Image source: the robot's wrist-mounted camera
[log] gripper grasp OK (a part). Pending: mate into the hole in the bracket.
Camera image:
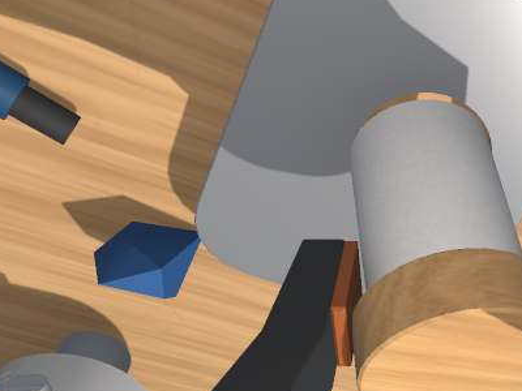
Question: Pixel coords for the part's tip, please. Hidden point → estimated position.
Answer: [418, 150]
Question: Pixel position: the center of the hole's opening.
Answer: [423, 155]
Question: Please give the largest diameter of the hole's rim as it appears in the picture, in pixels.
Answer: 137
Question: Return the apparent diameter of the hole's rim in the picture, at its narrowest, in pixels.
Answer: 117
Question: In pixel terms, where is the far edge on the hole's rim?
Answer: [427, 210]
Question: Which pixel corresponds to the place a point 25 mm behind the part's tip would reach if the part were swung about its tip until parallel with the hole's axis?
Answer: [423, 222]
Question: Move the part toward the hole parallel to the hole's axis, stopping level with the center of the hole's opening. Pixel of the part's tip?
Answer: [417, 129]
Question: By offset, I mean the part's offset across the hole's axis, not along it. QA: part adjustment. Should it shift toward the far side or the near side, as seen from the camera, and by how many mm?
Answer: Far side, 6.6 mm
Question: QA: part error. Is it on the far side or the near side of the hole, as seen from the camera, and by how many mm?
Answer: Near side, 6.6 mm
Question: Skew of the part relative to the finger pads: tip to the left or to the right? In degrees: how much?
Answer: 10 deg left
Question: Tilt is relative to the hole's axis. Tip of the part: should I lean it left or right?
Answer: Right.
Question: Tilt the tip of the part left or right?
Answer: Right
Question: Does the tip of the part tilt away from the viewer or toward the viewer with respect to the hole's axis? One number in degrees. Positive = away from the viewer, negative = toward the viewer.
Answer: -10
